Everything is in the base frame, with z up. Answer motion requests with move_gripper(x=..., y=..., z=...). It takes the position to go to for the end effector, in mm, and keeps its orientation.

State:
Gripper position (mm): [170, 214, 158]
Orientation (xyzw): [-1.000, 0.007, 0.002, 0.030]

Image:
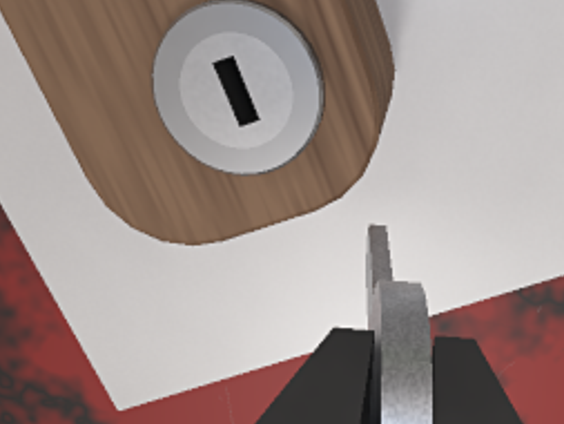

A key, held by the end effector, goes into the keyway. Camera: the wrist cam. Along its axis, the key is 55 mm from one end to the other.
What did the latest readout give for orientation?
[-1.000, 0.007, 0.002, 0.030]

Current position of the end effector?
[170, 214, 158]

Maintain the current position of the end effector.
move_gripper(x=170, y=214, z=158)
